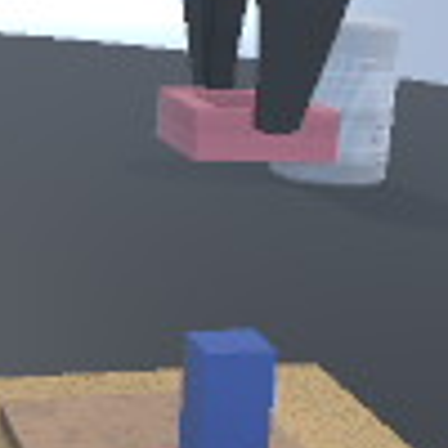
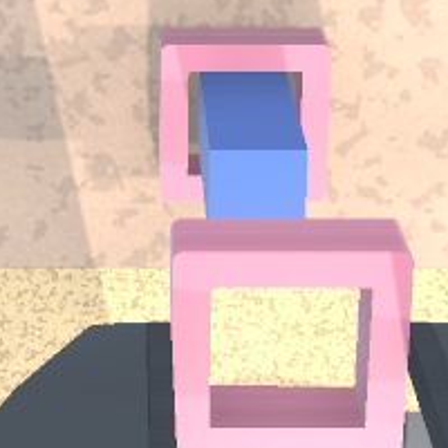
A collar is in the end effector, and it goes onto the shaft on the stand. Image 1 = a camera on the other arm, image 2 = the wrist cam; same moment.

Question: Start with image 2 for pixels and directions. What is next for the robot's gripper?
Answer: It's lined up and straight, so slide it straight on.
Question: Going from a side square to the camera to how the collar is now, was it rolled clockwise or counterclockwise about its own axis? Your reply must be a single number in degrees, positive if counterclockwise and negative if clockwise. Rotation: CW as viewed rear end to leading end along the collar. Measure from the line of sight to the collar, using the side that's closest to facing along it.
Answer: -11
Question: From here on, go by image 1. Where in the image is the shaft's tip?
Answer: [230, 341]
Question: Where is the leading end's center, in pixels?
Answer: [243, 148]
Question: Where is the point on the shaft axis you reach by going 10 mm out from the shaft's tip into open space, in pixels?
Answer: [235, 278]
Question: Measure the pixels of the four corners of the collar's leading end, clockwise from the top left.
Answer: [153, 135], [287, 136], [338, 163], [193, 161]
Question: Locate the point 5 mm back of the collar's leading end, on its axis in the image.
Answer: [246, 115]
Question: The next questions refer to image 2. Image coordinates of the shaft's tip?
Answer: [257, 194]
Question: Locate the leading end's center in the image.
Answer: [282, 319]
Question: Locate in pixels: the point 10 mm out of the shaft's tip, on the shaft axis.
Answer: [264, 232]
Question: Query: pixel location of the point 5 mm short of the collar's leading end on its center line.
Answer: [287, 345]
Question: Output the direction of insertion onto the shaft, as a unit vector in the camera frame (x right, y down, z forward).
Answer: [0.00, -0.32, 0.95]
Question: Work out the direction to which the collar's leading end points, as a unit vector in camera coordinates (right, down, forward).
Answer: [0.00, -0.32, 0.95]
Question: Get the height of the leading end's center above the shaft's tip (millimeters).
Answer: 30.1 mm
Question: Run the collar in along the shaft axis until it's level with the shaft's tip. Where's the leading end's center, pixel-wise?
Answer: [257, 191]
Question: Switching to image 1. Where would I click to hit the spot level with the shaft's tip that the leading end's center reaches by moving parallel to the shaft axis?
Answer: [227, 341]
